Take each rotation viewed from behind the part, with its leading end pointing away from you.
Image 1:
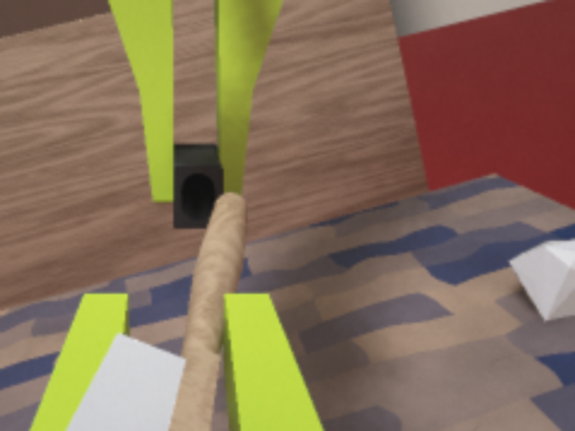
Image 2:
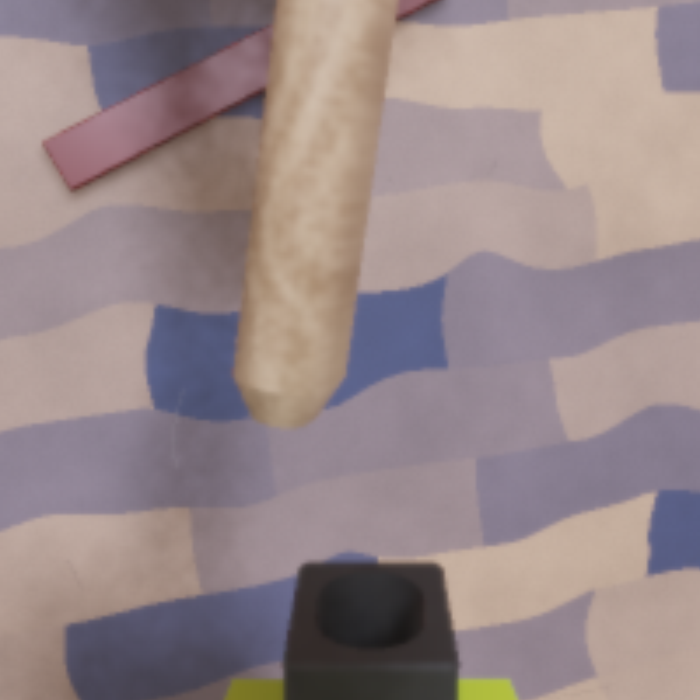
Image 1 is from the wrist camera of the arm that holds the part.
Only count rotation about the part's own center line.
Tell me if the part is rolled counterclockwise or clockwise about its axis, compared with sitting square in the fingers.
clockwise
